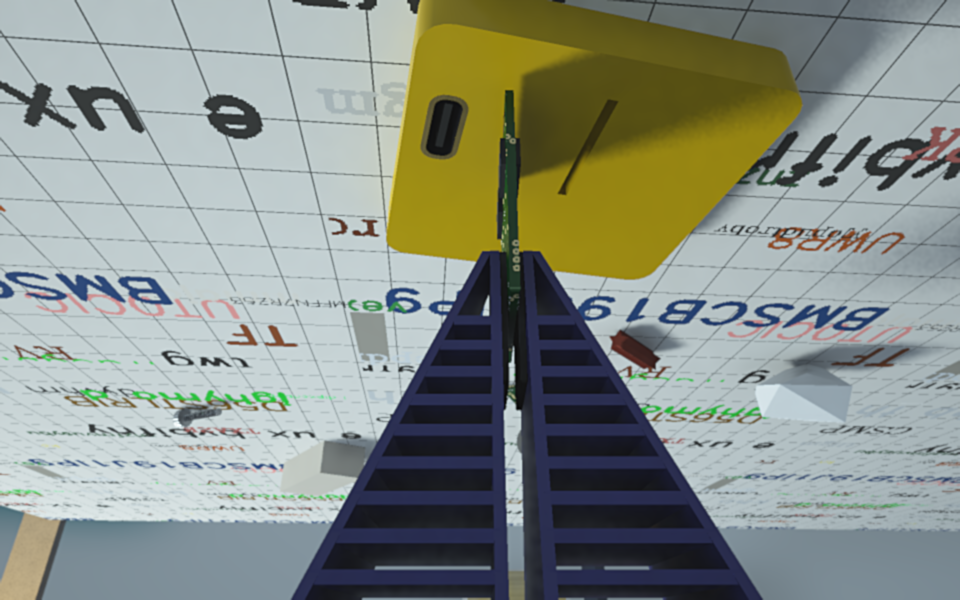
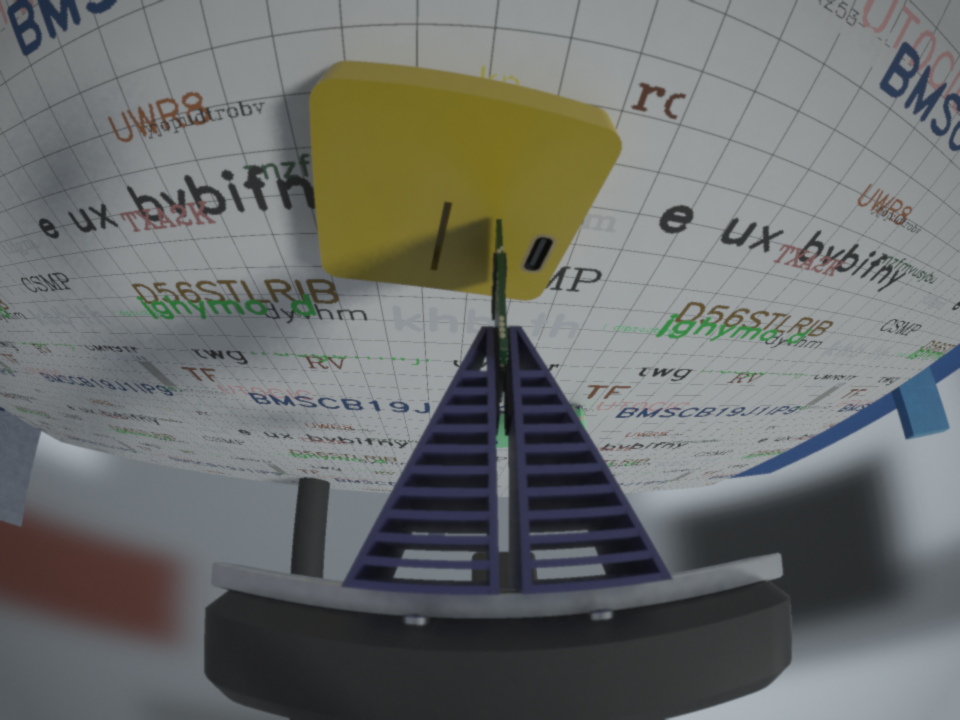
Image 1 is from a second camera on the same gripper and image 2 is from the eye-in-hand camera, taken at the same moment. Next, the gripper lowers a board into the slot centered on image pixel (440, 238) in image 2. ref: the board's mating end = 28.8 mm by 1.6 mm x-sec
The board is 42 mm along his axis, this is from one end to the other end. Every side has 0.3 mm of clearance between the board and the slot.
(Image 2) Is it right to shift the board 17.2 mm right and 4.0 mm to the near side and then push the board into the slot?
No. That move goes the wrong way. Turn the board 13° clockwise, as seen from its back end. Move the board 17.2 mm left and 4.0 mm to the near side. Then push it straight in.
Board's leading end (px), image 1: (506, 143)
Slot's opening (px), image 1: (585, 152)
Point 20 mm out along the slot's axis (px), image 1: (593, 229)
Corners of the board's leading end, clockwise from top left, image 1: (504, 89), (513, 89), (507, 188), (500, 188)
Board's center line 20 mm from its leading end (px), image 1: (508, 224)
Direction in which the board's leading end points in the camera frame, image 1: [0.00, -0.88, 0.47]
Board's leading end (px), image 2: (497, 254)
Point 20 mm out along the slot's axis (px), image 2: (436, 291)
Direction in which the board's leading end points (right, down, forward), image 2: [0.00, -0.87, 0.49]
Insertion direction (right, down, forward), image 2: [0.00, -0.88, 0.48]
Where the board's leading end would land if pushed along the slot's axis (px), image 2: (497, 249)
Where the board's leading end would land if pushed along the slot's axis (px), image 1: (506, 136)
